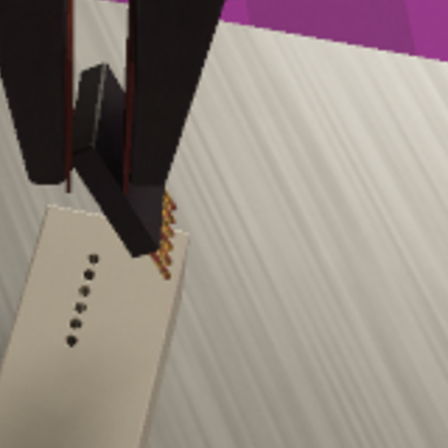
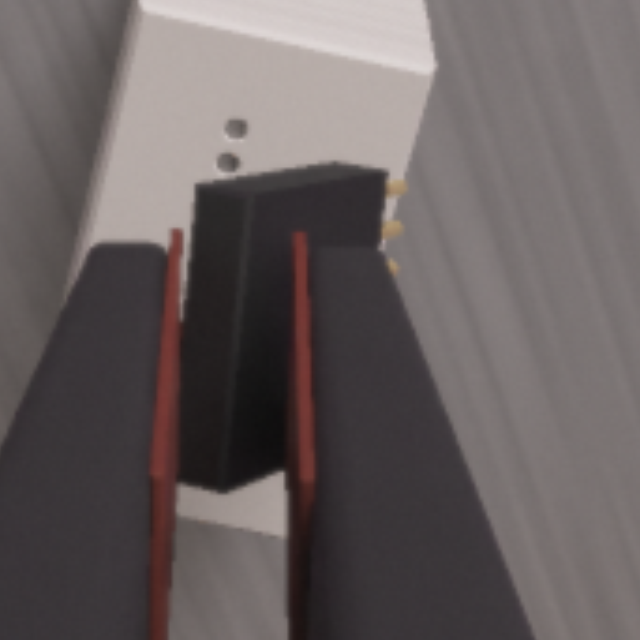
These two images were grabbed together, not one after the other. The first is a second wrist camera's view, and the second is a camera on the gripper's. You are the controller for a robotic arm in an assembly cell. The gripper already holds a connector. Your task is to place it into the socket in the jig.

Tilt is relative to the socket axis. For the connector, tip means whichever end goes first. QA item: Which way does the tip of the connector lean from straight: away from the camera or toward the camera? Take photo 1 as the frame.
The tip leans 18° toward the camera.

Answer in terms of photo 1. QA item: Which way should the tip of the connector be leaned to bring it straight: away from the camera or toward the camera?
The tip should be leaned 18° away from the camera.

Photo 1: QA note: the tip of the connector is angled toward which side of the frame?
Right

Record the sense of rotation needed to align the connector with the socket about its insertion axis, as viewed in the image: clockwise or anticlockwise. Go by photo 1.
clockwise

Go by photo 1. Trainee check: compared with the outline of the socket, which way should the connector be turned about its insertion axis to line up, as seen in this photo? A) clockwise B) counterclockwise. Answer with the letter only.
A

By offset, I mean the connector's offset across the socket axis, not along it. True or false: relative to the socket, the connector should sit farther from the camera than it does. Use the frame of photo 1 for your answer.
False

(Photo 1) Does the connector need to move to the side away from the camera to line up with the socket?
No

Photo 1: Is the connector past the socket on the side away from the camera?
Yes

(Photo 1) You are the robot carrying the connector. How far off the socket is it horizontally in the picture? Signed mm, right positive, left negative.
+10.9 mm
